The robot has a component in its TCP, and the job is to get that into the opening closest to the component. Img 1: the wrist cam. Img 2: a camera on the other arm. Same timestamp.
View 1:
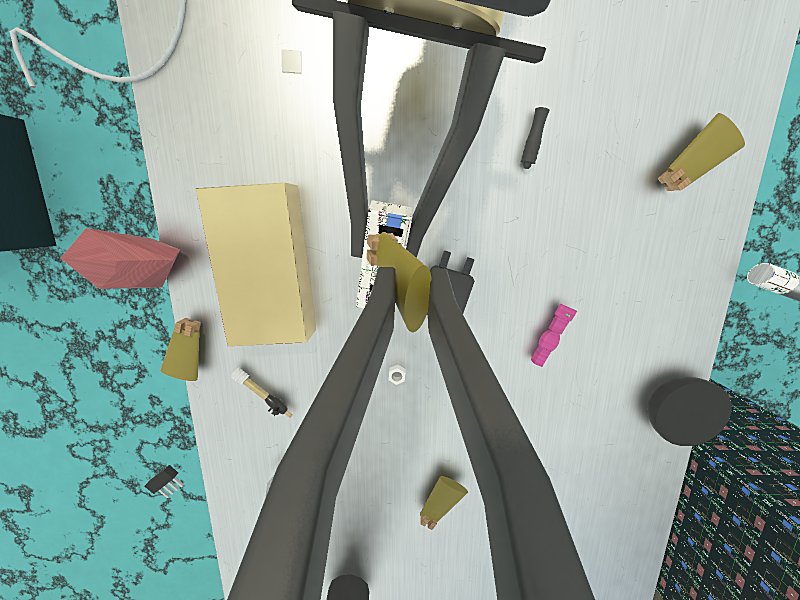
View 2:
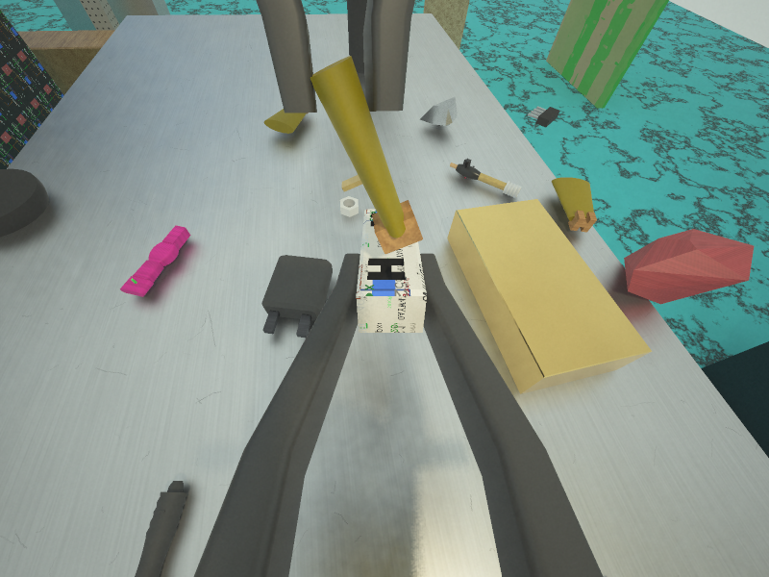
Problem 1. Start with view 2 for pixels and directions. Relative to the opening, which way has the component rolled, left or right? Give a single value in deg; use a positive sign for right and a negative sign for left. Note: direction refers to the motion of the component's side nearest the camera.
+6
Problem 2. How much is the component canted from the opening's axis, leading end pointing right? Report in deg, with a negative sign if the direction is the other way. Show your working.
Leading end at (401, 237)
50 mm back along its center line: (343, 97)
If it were straight, that would be at (408, 83)
The difference has a component of 65.0 px left
At about 3.52 px/mm, that's 65.0 / 3.52 = 18.5 mm
Its rear end leans asin(18.5 / 50) = 22° that way, so its leading end points right
=> +22
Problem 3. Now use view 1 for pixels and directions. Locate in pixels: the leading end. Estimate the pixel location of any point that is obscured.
(378, 245)
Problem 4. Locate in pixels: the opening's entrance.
(389, 238)
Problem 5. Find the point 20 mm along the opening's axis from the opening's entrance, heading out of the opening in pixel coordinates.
(388, 251)
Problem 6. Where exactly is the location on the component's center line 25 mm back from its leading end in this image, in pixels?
(393, 265)
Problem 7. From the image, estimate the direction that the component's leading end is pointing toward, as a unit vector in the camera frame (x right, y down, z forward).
[-0.34, -0.54, 0.77]
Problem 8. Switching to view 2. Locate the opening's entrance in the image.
(386, 268)
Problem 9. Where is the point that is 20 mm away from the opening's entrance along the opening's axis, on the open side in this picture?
(386, 224)
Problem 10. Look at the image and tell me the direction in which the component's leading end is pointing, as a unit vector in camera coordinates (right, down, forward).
[0.37, 0.73, 0.58]
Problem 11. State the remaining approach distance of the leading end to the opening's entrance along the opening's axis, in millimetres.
14.6 mm
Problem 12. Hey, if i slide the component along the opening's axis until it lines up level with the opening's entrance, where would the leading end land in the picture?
(400, 268)
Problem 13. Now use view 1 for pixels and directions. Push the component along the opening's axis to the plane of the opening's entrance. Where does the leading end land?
(380, 236)
